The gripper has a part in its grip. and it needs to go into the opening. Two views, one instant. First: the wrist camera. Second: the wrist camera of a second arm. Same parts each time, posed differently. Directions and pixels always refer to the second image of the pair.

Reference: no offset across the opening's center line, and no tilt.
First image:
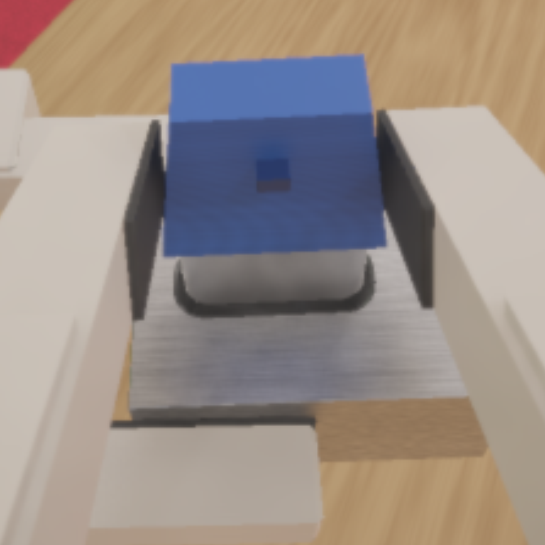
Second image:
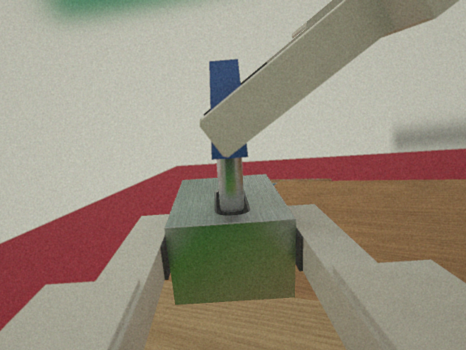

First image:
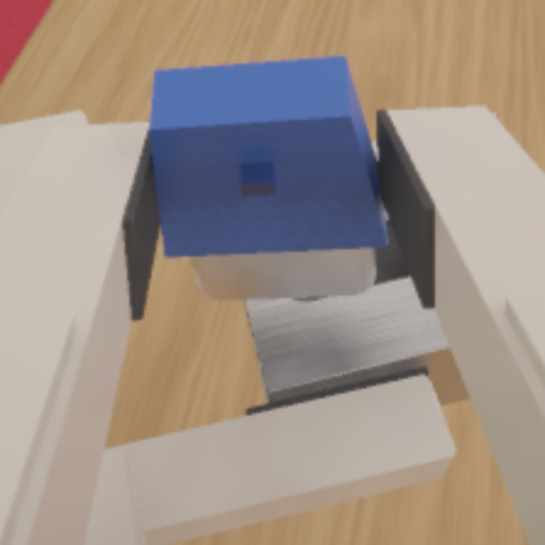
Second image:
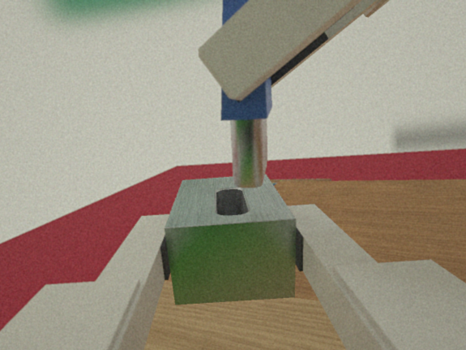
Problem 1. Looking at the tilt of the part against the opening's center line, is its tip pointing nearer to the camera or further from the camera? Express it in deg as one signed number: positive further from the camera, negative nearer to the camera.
3

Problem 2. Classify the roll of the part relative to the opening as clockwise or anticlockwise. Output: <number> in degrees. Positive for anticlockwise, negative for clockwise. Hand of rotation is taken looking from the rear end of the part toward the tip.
-13
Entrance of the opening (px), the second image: x=230, y=199
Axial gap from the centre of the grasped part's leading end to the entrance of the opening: 14 mm
